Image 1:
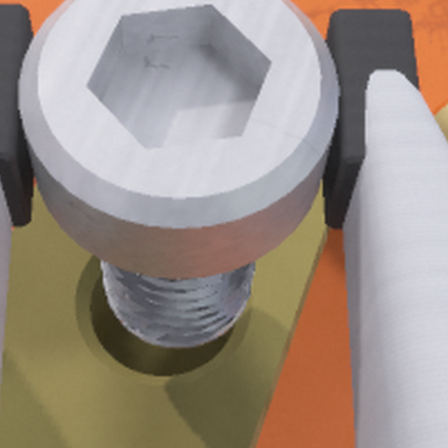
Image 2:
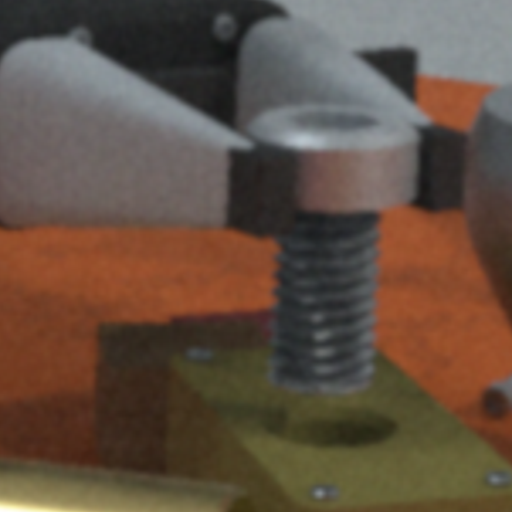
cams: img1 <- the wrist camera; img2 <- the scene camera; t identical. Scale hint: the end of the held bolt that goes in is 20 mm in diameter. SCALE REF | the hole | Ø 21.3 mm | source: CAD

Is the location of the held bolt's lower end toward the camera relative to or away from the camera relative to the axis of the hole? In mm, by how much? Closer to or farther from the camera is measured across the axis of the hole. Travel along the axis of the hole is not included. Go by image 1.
Toward, 1 mm

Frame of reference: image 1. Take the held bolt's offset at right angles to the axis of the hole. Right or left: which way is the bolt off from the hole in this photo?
It's off to the right.

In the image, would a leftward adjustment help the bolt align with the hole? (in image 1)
Yes

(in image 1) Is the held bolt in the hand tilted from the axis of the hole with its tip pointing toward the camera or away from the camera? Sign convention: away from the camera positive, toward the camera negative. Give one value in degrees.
0
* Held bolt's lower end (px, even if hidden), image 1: x=178, y=283
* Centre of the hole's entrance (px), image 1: x=163, y=300
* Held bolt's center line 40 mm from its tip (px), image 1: x=179, y=123
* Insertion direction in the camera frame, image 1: [-0.04, 0.48, 0.88]
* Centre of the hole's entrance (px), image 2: x=330, y=426
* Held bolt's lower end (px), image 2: x=320, y=381
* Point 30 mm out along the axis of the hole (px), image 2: x=338, y=266
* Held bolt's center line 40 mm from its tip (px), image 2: x=331, y=168
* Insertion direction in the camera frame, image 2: [-0.06, 0.99, 0.10]
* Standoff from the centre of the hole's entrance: 8 mm
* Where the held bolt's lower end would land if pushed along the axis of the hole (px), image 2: x=318, y=426
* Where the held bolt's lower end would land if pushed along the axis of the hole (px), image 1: x=178, y=307
